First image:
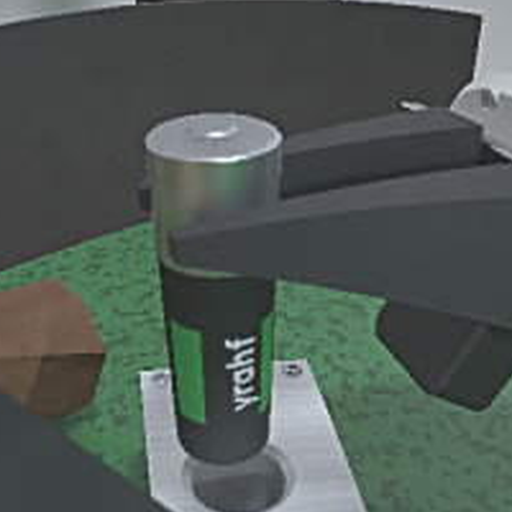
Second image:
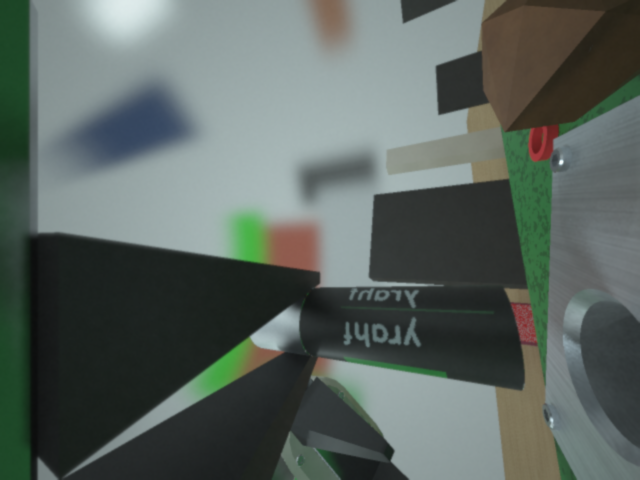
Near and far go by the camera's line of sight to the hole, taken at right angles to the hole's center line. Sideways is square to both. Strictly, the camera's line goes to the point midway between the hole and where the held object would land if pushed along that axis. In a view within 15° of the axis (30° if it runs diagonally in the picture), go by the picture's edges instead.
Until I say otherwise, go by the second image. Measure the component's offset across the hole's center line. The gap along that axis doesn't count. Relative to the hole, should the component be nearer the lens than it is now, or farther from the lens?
Nearer

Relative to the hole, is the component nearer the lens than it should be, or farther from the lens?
Farther

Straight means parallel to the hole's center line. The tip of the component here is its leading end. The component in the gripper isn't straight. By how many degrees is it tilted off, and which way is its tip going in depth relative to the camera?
5.1°, tip toward the camera

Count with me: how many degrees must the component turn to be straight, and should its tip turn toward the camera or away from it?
5.1 degrees, away from the camera.

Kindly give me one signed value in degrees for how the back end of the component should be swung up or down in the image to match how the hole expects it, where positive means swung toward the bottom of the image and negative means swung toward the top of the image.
-3.5°

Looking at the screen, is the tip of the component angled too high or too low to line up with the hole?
Too high

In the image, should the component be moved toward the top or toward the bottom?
Bottom

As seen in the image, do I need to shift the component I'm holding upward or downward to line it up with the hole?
downward

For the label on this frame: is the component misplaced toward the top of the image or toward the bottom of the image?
Top
